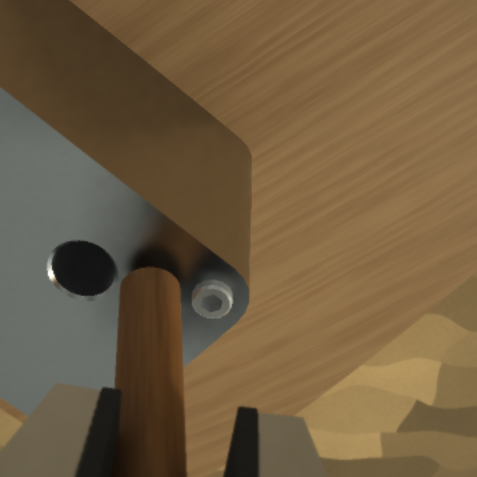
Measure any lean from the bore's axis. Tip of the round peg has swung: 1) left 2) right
1

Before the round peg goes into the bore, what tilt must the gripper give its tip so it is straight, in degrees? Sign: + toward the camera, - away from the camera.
-6°

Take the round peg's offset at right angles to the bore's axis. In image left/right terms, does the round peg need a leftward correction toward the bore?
Yes

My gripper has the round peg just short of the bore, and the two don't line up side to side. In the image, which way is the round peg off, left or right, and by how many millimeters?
Right, 9.6 mm

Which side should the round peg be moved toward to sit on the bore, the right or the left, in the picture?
left
